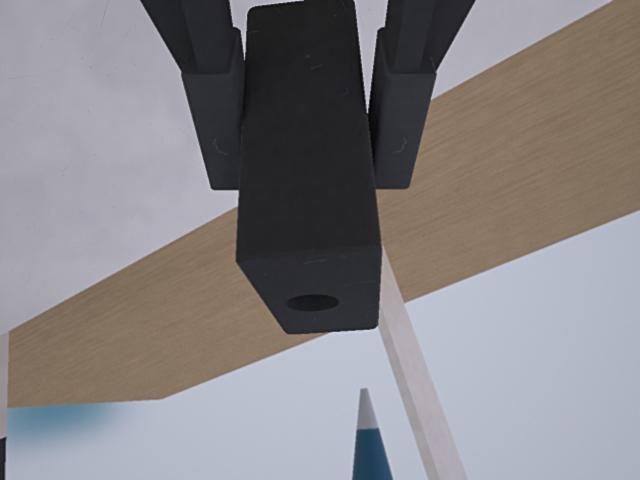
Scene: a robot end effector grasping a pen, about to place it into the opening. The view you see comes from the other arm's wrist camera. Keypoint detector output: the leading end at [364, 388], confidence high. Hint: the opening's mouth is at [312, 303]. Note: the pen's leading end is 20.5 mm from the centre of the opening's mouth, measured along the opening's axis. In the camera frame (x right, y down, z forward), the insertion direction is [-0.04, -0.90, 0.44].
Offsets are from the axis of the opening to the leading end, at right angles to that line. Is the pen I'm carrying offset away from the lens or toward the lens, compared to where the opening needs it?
It's offset toward the lens.
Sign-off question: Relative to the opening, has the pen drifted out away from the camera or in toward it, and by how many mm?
In toward the camera, 22.3 mm
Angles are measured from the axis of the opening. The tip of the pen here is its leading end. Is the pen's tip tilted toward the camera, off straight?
Yes.
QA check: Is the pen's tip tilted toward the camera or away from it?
The tip is tilted 3° toward the camera.
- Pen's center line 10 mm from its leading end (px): [371, 465]
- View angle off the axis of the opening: 72°
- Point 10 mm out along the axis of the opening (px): [314, 351]
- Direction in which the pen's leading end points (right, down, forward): [-0.06, -0.92, 0.40]
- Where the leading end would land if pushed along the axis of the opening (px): [353, 258]
